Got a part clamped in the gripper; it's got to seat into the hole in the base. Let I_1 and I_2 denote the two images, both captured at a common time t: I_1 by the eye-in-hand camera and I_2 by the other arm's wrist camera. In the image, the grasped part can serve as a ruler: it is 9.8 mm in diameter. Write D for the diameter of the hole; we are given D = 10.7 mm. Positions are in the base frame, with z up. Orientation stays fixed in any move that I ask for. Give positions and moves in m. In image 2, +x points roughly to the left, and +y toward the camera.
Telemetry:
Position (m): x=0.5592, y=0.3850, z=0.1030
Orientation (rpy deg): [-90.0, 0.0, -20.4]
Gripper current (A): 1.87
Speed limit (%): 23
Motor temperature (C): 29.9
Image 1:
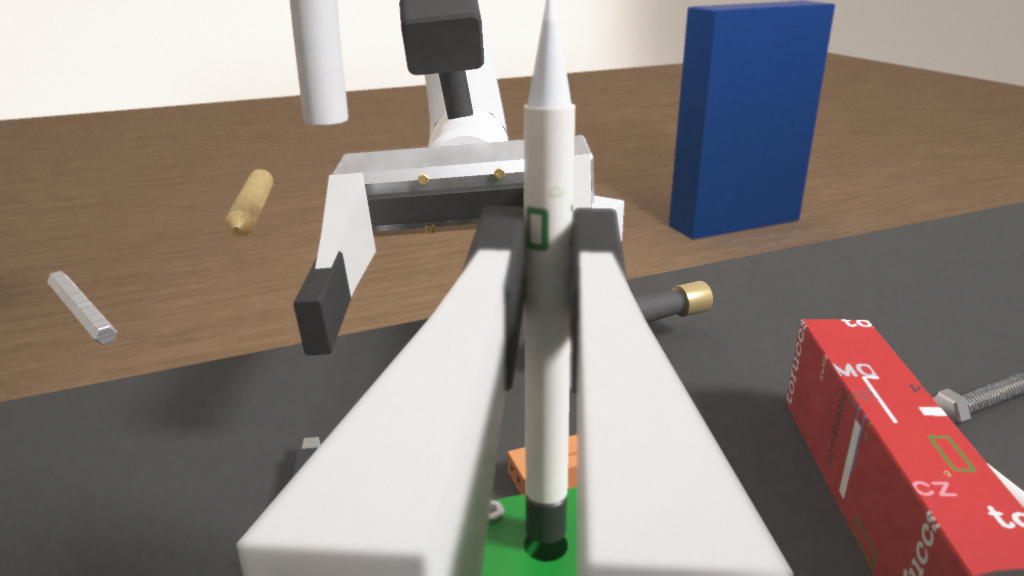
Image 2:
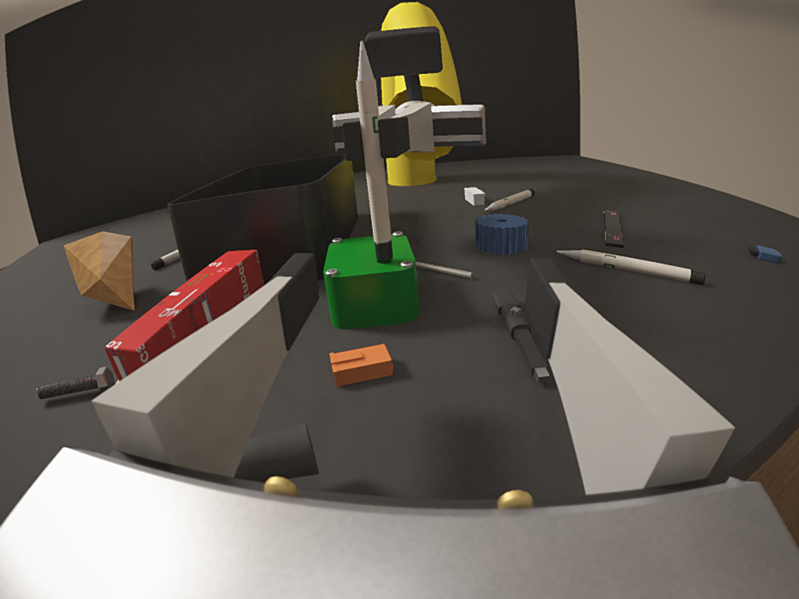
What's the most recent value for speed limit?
23%
